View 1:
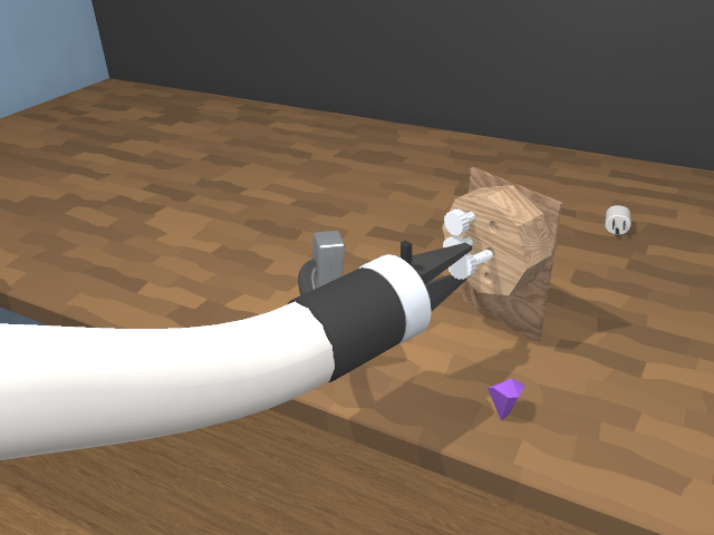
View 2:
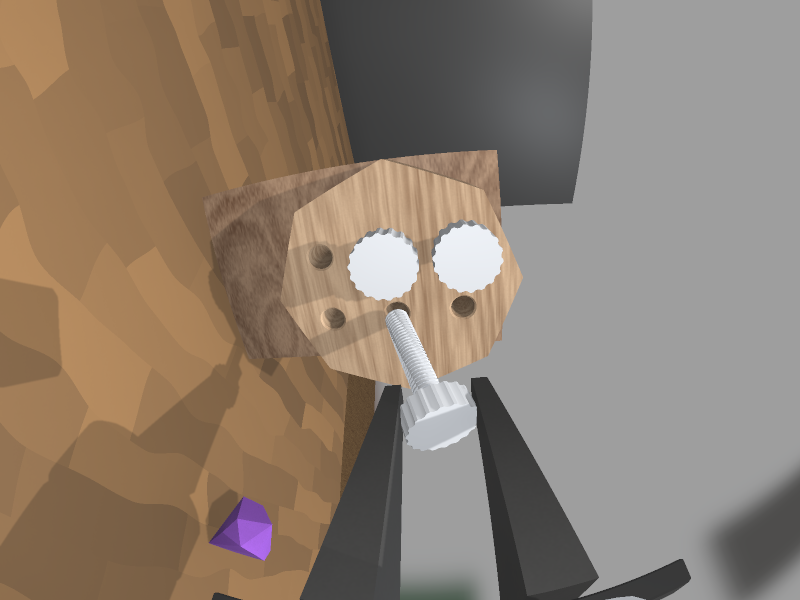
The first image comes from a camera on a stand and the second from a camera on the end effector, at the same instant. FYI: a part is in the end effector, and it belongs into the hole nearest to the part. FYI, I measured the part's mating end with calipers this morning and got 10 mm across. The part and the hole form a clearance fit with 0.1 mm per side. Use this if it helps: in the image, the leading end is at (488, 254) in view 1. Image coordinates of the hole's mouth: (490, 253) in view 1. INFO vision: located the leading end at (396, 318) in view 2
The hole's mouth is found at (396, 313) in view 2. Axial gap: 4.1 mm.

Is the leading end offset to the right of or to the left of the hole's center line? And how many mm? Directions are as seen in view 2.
left, 0.1 mm
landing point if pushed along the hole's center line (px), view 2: (396, 313)
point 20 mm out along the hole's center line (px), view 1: (476, 260)
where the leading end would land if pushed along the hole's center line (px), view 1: (490, 253)
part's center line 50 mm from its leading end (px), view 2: (436, 411)

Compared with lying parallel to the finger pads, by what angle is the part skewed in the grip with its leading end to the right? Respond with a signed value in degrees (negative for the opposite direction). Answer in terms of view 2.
-16
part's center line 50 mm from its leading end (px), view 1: (463, 264)
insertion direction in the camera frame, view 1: [0.77, -0.36, 0.52]
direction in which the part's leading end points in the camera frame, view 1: [0.60, -0.19, 0.78]

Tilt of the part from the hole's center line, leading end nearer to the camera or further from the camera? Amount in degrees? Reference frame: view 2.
nearer, 9 degrees

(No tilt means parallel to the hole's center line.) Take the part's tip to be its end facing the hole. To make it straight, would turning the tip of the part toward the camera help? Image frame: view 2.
No

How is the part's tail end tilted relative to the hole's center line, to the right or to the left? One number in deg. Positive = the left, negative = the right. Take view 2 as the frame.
-18

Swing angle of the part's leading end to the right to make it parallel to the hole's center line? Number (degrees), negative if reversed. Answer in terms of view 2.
18
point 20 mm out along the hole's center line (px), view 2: (394, 337)

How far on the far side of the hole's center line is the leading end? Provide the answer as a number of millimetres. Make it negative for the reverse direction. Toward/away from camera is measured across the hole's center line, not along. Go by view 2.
0.1

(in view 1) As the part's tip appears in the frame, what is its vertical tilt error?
Tip tilted down
